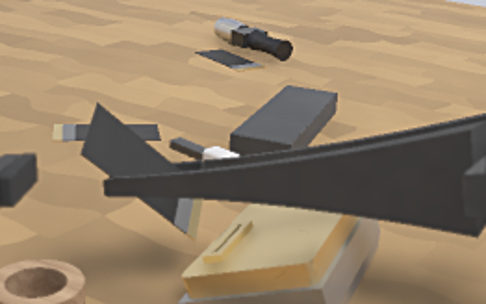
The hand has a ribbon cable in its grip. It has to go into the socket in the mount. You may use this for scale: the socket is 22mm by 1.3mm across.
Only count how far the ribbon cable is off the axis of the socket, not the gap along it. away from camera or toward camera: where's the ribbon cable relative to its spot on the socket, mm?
away from camera, 8 mm

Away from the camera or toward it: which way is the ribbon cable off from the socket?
away

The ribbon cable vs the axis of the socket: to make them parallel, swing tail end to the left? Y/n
No

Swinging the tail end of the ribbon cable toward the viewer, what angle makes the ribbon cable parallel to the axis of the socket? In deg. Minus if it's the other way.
-21

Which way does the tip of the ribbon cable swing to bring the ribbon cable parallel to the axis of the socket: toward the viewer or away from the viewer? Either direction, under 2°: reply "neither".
Toward

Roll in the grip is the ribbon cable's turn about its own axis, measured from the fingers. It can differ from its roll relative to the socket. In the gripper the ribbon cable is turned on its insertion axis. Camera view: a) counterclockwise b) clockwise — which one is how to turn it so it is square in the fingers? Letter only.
a

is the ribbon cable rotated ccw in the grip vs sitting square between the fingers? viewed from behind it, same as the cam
no

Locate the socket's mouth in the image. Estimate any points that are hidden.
(227, 237)

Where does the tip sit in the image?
(199, 214)

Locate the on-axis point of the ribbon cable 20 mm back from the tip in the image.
(157, 181)

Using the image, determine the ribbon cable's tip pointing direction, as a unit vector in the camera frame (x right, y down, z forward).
[0.63, 0.55, 0.54]

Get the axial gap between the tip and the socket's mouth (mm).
8 mm

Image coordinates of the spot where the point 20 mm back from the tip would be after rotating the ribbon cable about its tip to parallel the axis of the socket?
(181, 157)

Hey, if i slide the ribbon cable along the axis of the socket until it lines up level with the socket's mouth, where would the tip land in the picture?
(206, 237)

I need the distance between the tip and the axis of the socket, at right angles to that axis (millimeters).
10 mm
